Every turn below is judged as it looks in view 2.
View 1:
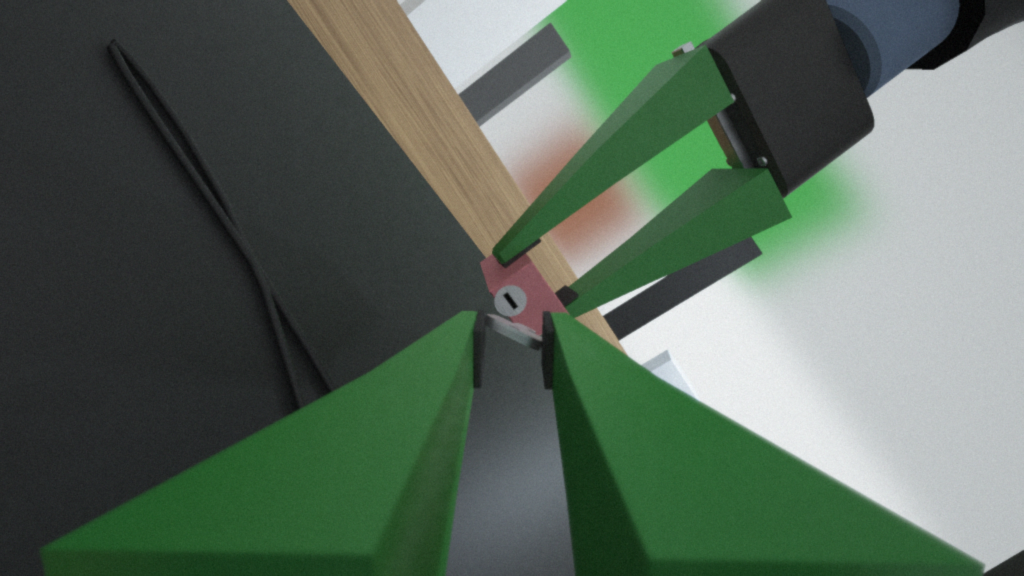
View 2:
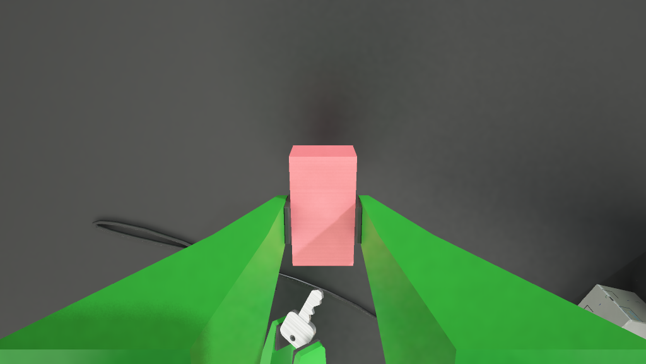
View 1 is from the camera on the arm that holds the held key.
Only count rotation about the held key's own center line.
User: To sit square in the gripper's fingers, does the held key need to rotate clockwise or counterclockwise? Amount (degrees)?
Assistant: Clockwise, 25 deg

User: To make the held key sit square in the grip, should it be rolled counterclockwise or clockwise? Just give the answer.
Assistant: Clockwise
